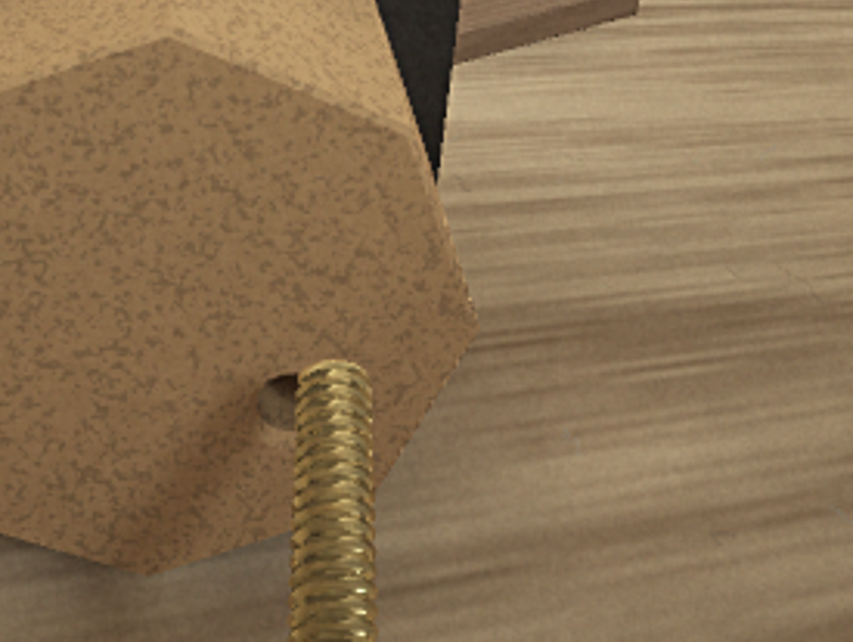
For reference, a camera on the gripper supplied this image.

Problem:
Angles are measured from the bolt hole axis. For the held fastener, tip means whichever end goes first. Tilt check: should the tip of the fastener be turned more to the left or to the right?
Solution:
left
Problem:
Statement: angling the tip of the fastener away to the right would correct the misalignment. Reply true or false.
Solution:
false
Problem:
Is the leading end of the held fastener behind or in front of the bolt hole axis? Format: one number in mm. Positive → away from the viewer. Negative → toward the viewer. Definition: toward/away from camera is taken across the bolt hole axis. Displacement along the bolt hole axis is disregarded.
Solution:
-13.1
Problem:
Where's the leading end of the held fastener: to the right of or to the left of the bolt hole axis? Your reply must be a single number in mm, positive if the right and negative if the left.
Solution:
4.8
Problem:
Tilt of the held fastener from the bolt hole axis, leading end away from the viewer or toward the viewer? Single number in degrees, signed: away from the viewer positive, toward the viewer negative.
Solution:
-13.3
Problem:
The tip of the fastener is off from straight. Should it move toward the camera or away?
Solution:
away
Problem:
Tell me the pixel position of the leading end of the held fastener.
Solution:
(333, 380)
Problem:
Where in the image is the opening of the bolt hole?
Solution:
(292, 411)
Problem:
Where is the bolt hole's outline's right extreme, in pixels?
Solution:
(328, 407)
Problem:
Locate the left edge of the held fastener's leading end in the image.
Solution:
(297, 381)
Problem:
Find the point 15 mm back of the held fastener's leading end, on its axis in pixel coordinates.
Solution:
(333, 530)
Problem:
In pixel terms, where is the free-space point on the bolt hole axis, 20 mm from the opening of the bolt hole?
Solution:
(301, 567)
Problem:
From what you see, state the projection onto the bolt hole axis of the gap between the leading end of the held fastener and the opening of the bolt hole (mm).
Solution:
9.9
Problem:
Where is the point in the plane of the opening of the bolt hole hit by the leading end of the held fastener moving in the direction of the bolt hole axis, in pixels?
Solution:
(326, 315)
